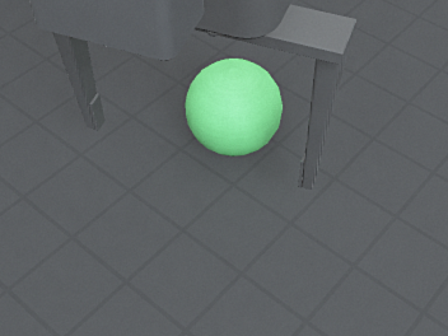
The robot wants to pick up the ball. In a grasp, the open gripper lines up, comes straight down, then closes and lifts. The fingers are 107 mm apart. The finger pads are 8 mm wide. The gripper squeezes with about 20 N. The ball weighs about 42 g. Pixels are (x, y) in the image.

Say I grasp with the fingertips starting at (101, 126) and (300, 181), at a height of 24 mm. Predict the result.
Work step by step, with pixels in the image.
Way in: clear.
Between the pads: nothing. They close 5 mm to the side of it.
Answer: The fingers miss it, and close on air.
